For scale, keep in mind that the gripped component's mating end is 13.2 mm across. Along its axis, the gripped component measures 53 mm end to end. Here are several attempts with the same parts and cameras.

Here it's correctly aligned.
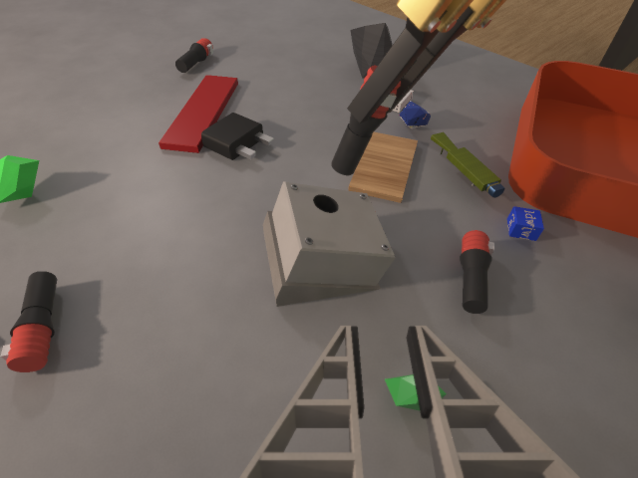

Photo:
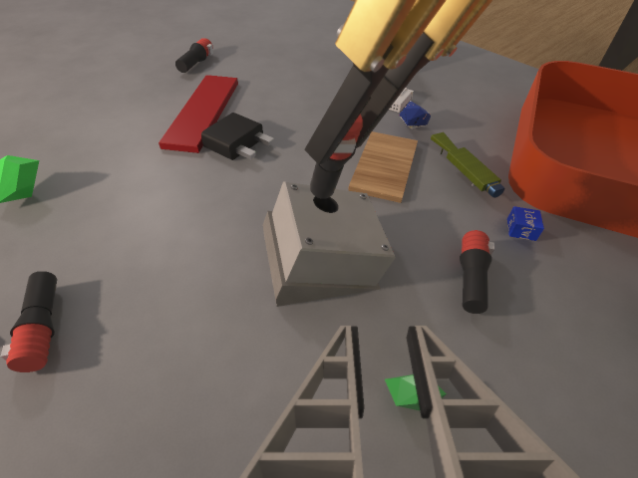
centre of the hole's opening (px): (326,203)
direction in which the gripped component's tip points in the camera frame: [-0.18, 0.43, 0.89]

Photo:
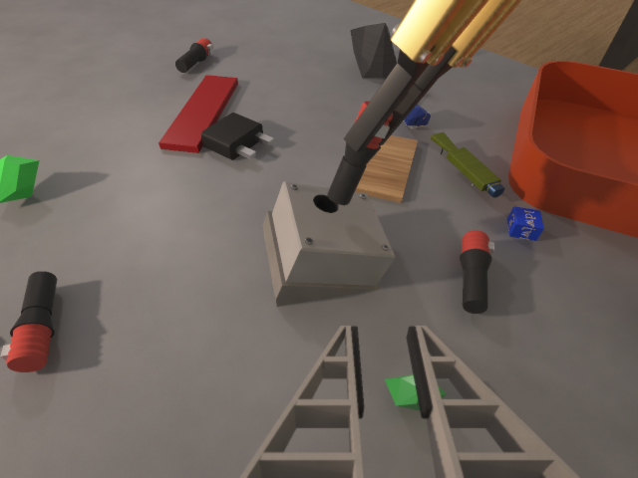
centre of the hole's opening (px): (326,203)
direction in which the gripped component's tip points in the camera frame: [-0.34, 0.76, 0.54]

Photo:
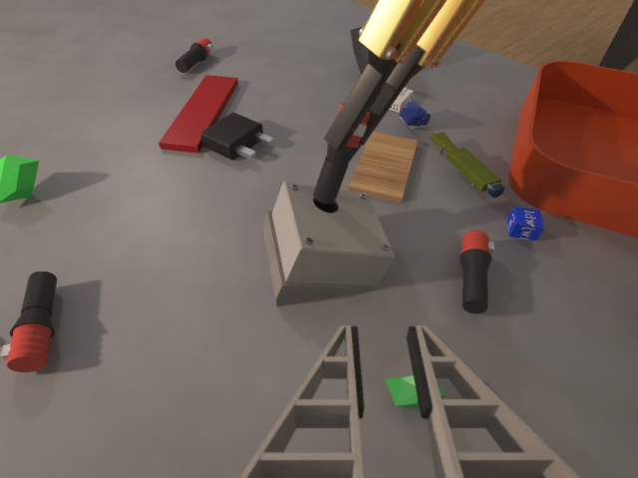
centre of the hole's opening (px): (326,203)
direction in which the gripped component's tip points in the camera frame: [-0.31, 0.81, 0.50]

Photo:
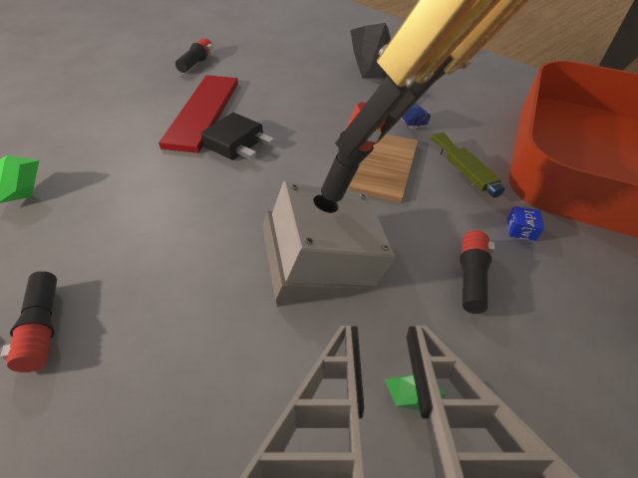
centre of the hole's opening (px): (326,203)
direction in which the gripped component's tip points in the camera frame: [-0.35, 0.67, 0.65]

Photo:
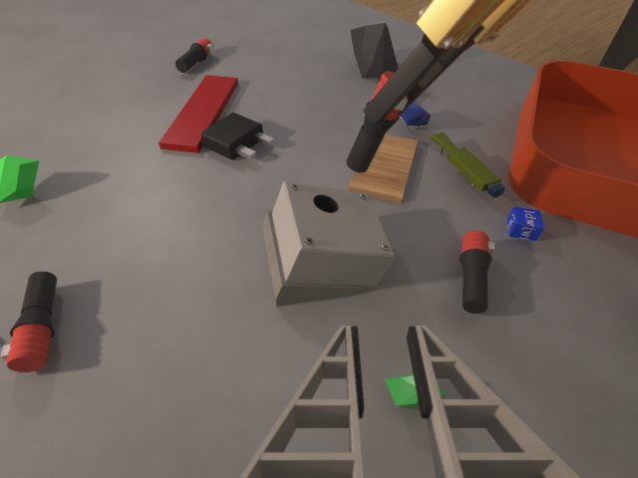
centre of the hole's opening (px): (326,203)
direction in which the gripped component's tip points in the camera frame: [-0.32, 0.67, 0.67]
